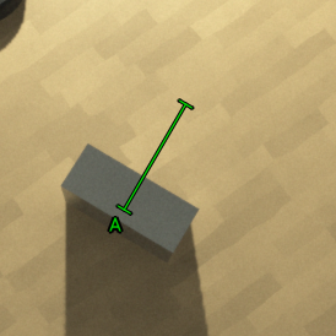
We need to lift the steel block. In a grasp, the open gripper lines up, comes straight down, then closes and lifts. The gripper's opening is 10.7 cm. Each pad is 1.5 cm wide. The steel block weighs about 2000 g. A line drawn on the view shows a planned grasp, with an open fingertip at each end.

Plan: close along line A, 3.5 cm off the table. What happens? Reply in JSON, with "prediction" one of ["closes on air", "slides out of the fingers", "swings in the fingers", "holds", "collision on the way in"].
{"prediction": "collision on the way in"}
